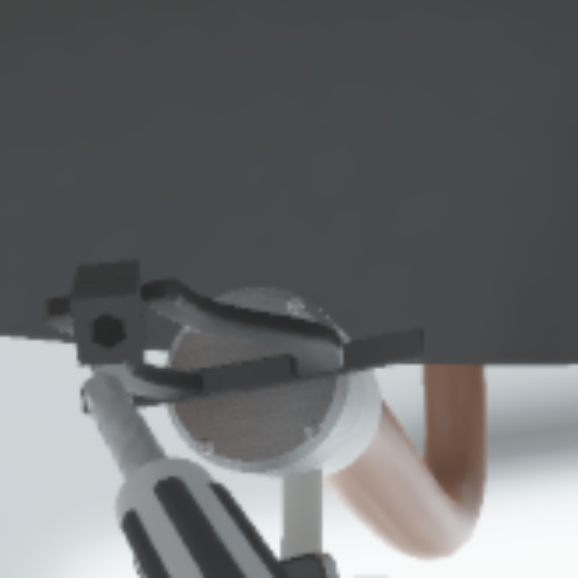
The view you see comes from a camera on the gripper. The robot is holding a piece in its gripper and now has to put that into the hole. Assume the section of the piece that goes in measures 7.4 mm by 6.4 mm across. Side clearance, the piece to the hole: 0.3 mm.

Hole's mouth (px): (107, 331)
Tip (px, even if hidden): (101, 388)
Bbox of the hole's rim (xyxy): [89, 313, 125, 348]
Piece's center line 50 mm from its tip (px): (177, 521)
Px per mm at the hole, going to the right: 5.0
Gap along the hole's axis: 0.0280 m
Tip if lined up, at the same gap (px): (100, 387)
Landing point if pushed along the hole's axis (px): (108, 332)
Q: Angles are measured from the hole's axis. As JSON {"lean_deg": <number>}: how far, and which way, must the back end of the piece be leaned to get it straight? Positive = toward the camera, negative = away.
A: {"lean_deg": -4}
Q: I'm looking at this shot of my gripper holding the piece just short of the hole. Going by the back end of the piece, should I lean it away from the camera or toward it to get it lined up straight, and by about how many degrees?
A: Away from the camera, 4°
